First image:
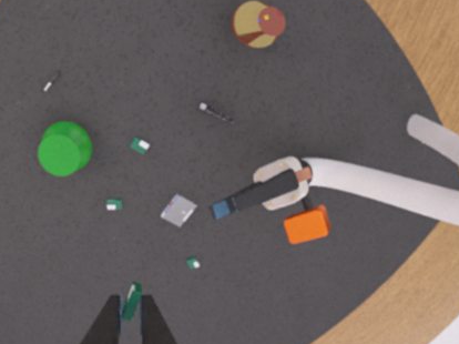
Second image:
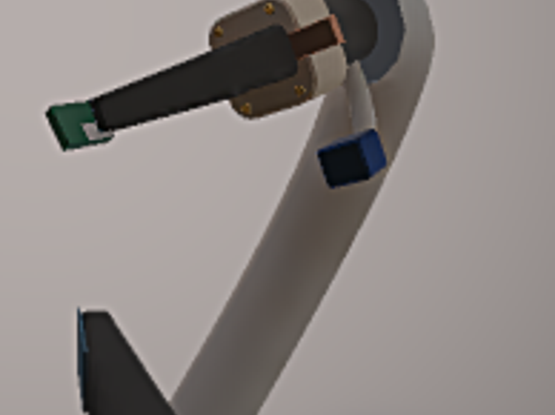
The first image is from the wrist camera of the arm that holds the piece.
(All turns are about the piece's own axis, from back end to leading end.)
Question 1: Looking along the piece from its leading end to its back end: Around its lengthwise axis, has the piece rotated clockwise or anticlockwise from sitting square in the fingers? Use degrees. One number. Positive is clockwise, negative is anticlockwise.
-19.7

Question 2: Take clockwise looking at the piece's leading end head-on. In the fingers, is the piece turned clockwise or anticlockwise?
anticlockwise

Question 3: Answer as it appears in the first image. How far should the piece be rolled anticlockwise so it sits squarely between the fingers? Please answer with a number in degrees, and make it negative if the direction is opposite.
19.7

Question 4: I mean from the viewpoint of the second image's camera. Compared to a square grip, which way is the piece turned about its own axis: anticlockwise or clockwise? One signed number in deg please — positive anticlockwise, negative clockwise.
19.7

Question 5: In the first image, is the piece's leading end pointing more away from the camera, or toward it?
away
